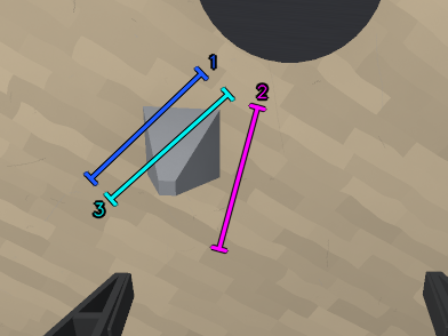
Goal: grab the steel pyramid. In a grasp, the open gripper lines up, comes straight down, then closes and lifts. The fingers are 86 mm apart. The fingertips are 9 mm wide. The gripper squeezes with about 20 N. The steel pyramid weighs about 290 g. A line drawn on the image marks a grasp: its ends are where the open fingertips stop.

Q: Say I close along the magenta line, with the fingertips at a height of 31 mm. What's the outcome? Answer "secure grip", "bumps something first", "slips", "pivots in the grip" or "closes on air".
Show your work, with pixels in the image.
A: Open fingertips: [219, 249] and [257, 107]
Way in: clear.
Between the pads: nothing. They close 16 mm to the side of it.
Answer: closes on air
